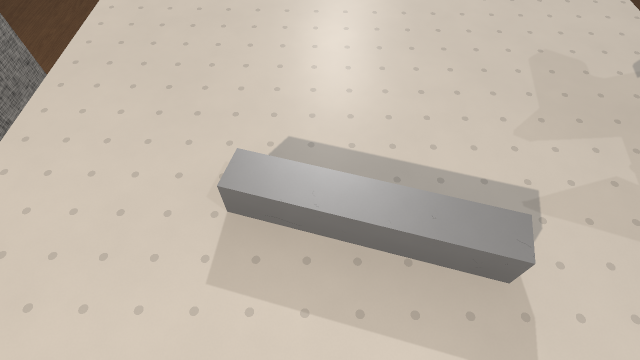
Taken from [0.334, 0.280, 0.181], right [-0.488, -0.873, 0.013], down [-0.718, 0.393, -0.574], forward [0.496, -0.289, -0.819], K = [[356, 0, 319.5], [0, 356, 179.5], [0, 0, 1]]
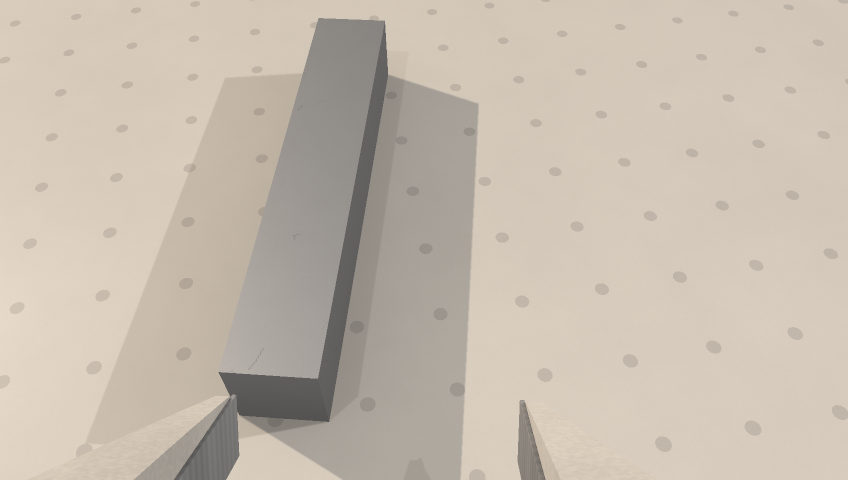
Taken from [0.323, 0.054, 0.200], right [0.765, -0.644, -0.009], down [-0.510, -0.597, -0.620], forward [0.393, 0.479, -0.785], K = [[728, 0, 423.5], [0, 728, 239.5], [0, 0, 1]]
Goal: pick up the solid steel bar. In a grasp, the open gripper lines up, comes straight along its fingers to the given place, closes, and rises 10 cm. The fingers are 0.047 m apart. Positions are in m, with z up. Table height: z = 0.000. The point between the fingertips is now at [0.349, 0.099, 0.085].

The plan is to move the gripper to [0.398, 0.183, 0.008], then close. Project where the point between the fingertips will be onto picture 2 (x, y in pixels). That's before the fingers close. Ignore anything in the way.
[352, 254]

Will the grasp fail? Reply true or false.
true

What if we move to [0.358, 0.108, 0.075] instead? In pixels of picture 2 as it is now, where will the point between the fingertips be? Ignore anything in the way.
[390, 387]

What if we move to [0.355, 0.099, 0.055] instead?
[409, 472]

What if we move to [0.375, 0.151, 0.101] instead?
[316, 125]

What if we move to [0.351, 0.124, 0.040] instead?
[327, 425]

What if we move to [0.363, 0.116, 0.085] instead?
[382, 315]

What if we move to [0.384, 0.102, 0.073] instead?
[510, 335]
